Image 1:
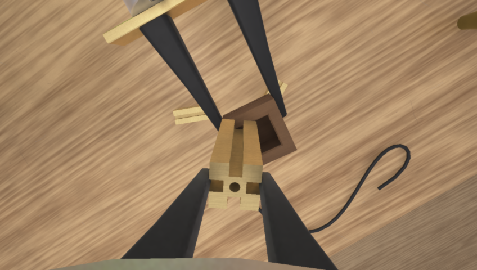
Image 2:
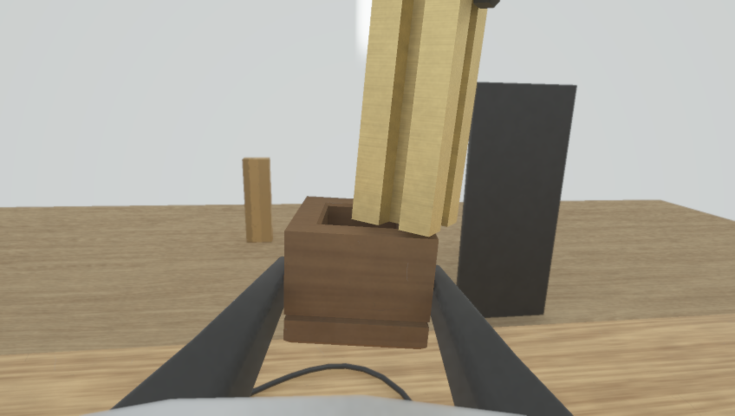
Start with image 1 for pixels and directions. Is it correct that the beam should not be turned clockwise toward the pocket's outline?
Yes

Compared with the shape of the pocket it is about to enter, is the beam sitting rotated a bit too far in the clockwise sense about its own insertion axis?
Yes

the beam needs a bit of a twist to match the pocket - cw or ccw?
ccw

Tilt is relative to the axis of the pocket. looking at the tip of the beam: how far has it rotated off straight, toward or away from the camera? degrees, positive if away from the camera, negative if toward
-4°

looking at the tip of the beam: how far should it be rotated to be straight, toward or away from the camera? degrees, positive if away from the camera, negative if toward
+4°

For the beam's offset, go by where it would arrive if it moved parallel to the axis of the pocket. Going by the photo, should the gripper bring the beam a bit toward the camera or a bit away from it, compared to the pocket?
A bit away from the camera, 2 mm.

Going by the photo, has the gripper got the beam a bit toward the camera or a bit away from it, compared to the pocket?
A bit toward the camera, 2 mm.

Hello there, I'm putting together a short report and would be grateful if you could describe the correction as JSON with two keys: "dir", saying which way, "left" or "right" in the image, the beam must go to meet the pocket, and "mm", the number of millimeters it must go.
{"dir": "right", "mm": 12}
